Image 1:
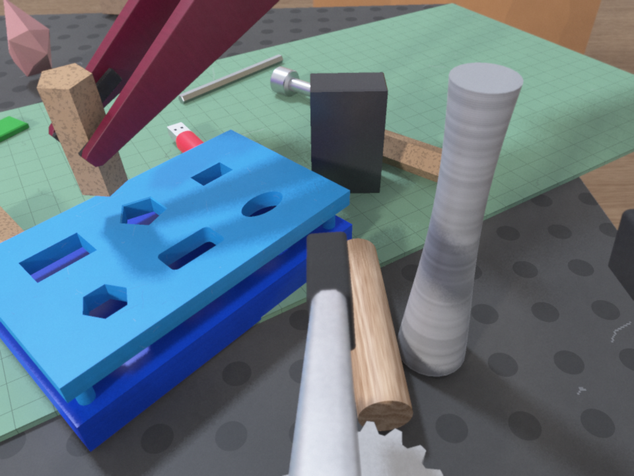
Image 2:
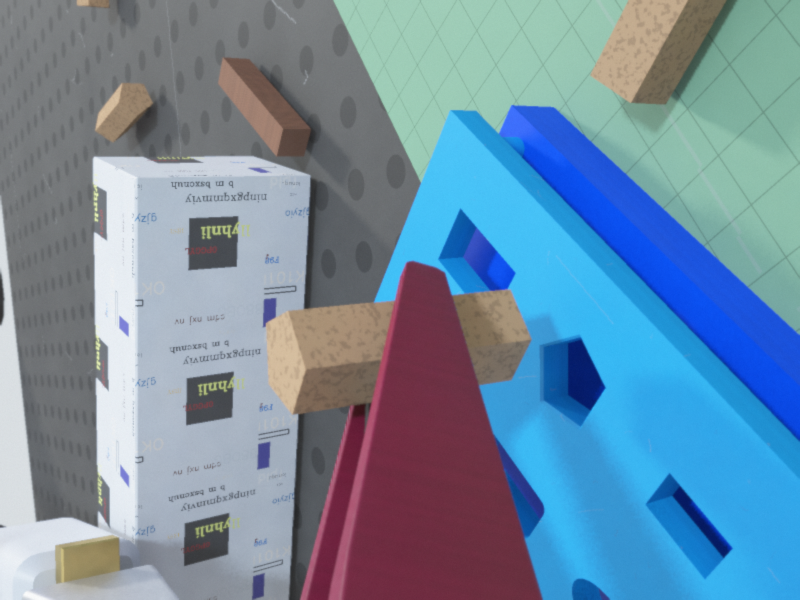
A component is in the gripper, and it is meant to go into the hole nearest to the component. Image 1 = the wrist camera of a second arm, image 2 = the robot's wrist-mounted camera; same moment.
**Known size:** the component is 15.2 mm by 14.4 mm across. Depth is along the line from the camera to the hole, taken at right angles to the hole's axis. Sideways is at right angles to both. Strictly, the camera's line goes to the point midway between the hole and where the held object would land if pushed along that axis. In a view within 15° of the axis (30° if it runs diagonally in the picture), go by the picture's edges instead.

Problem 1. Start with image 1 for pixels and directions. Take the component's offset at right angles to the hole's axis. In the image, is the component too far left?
Yes
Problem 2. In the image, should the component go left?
No
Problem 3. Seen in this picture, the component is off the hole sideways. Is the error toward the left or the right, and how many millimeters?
Toward the left, 9.3 mm
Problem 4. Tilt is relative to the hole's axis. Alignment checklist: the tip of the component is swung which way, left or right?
right
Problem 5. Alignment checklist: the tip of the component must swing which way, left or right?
left
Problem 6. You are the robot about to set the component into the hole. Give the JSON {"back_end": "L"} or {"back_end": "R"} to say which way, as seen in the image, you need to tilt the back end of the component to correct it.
{"back_end": "R"}
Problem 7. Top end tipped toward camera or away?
toward
